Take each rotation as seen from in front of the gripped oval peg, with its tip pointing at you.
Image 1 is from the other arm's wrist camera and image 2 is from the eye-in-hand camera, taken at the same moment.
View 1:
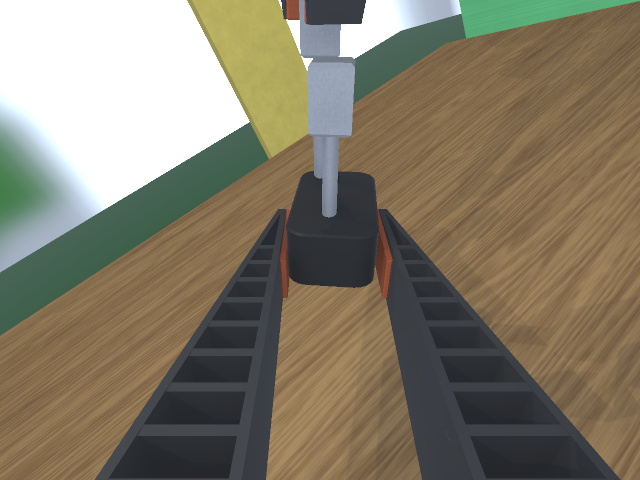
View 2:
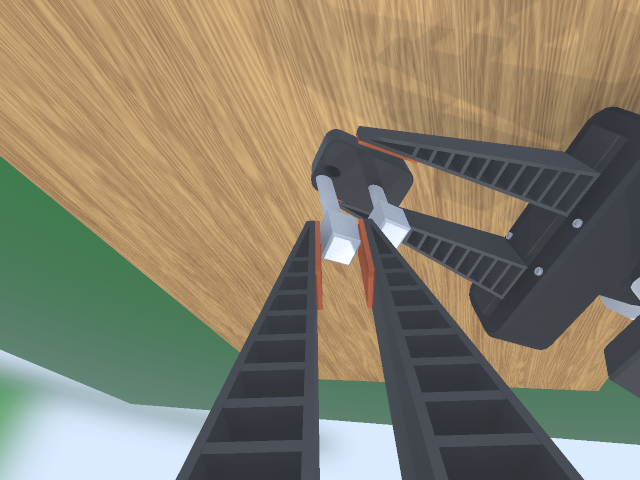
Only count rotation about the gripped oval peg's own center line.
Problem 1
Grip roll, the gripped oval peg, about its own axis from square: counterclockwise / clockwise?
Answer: counterclockwise
